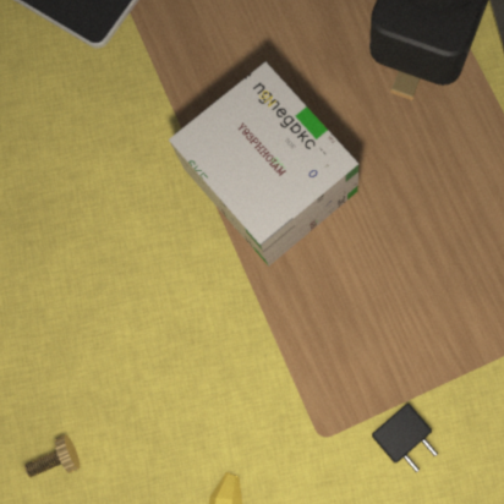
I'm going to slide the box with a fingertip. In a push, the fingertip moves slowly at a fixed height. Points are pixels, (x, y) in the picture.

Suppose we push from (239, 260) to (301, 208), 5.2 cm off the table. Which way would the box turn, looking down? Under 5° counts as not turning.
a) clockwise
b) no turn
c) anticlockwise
c
